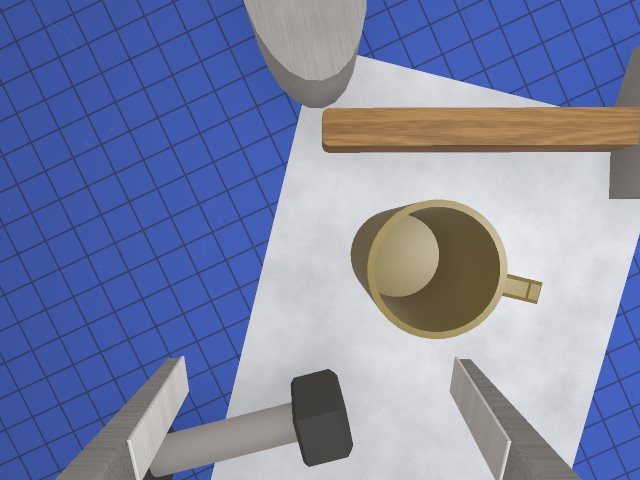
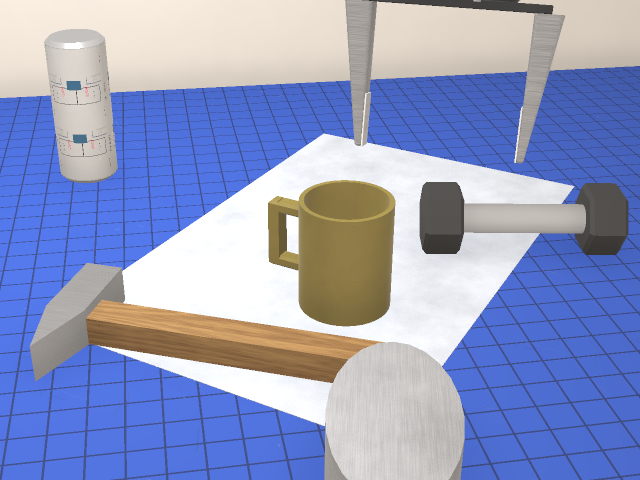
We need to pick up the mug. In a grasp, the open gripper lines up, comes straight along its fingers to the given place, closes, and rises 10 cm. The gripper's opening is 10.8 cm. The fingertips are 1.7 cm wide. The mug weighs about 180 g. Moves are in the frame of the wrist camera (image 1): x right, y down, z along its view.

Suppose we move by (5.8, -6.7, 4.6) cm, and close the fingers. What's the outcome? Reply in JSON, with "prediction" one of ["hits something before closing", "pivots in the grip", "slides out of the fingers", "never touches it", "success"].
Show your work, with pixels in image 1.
Open fingertips: (327, 216) and (522, 216)
Their height above the table: 6.2 cm
Way in: clear.
The fingers overlap it by 2.5 cm from their tips.
Width at the pads: 6.2 cm
Once gripped, the pads press on it about 20° from head-on.
Weight: about 180 g
Center of mass: (419, 262)
The pads can hold that.
Answer: {"prediction": "success"}

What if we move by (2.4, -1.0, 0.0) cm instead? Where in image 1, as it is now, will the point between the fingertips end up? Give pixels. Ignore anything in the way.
(377, 350)

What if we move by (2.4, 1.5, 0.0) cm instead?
(379, 410)

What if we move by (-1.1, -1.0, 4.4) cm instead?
(298, 321)

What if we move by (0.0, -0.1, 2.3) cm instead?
(319, 351)

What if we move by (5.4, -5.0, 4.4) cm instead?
(418, 248)

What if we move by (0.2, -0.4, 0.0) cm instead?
(325, 364)

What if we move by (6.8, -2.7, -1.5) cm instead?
(507, 316)
